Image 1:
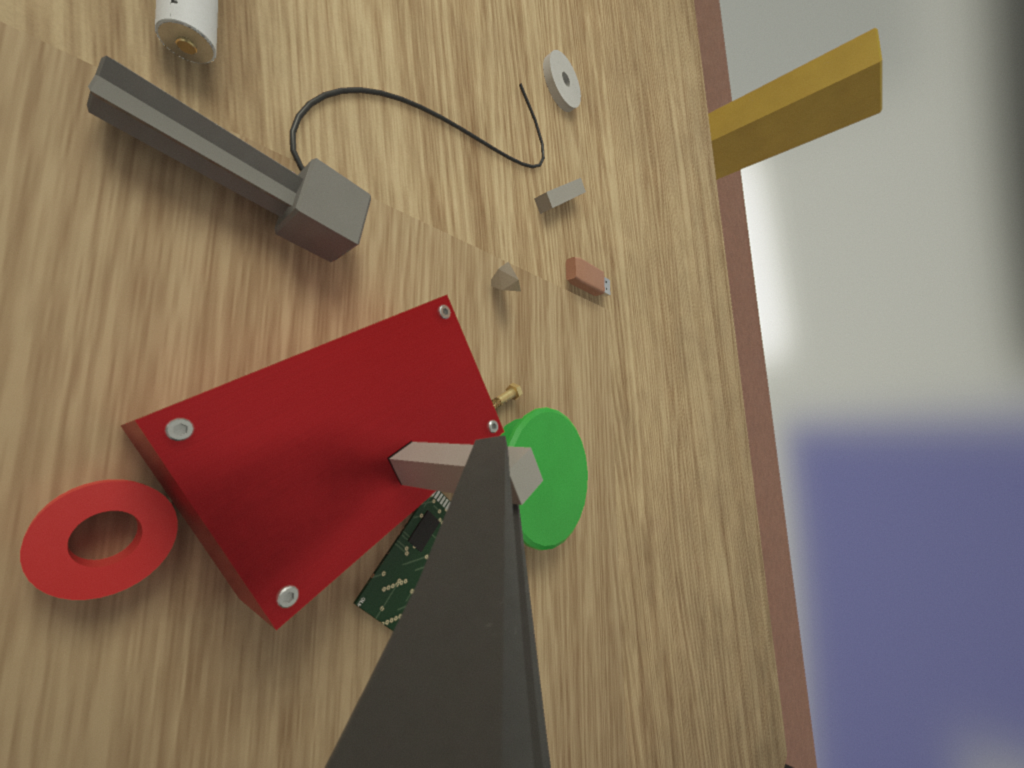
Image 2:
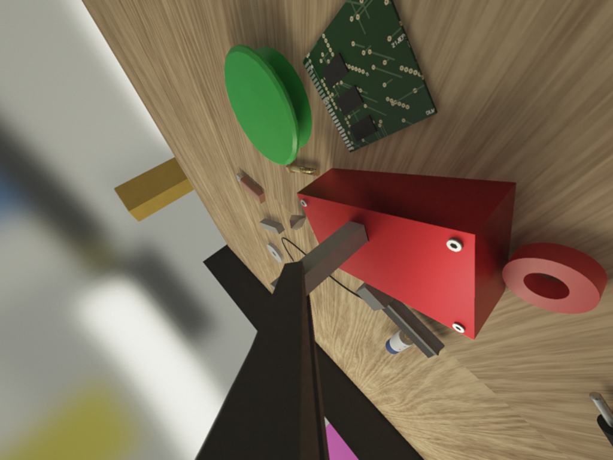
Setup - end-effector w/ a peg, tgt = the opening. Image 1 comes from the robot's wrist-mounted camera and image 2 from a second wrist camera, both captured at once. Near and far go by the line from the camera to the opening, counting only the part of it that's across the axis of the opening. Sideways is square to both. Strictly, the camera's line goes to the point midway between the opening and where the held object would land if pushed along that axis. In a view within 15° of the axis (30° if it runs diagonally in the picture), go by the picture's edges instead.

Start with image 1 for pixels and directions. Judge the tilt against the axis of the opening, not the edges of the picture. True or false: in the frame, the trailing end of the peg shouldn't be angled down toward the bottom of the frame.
True
